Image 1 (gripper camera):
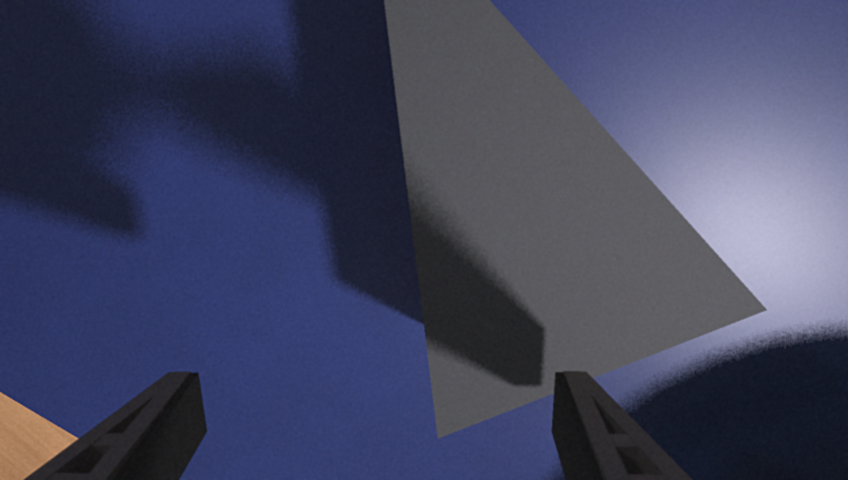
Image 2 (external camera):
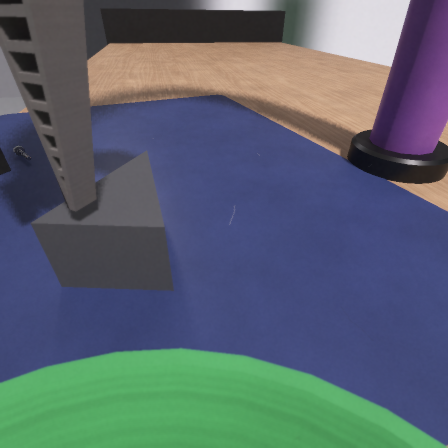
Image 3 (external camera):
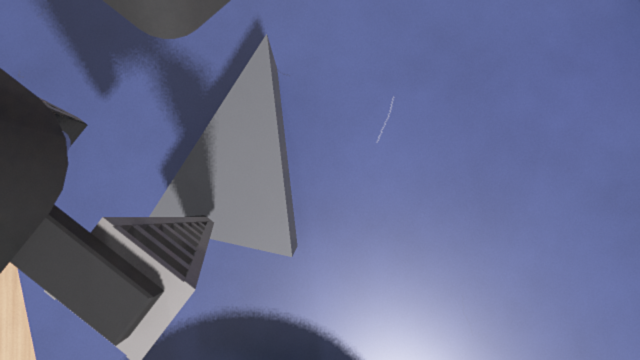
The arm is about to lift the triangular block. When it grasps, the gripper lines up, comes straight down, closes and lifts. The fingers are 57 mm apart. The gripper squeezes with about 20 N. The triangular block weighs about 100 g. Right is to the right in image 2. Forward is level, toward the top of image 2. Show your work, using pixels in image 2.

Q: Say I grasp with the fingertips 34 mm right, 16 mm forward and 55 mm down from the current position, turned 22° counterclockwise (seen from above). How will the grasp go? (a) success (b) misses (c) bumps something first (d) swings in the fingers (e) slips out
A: Open fingertips: (92, 248) and (179, 254)
Their height above the table: -3 mm
Way in: a finger hits the table at (94, 239).
Answer: c
